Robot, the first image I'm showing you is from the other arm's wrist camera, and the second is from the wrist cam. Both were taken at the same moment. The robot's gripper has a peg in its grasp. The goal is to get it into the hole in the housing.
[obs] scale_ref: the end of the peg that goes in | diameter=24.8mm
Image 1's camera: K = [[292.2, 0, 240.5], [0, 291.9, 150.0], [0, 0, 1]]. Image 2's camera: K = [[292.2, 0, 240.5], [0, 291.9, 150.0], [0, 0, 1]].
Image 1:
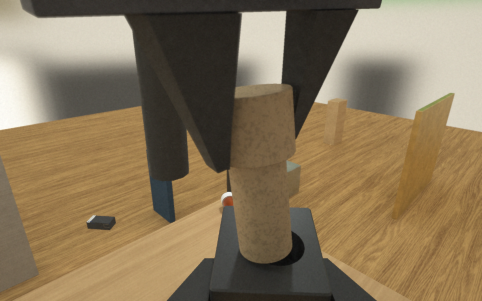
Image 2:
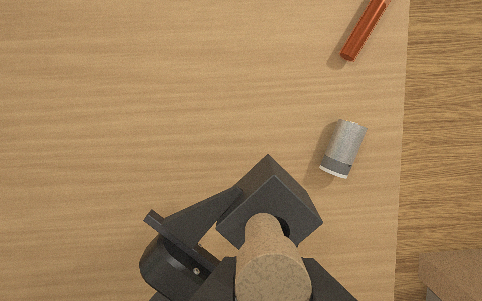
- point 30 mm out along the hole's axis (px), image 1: (281, 193)
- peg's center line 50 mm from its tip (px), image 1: (255, 145)
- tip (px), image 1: (265, 245)
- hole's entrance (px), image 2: (271, 232)
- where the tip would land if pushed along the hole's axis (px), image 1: (265, 248)
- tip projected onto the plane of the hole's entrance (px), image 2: (262, 229)
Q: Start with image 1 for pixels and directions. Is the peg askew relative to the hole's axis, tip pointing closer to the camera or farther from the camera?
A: closer
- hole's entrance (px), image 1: (277, 245)
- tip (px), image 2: (262, 230)
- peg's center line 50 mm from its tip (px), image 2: (269, 265)
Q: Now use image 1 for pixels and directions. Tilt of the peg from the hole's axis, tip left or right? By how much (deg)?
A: right, 7.1°
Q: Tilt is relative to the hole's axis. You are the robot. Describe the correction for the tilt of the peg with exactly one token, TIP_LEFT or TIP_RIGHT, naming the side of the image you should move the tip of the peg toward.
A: TIP_LEFT
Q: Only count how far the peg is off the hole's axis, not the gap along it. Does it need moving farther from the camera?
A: Yes.
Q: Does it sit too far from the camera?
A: No.
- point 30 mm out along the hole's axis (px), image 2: (275, 258)
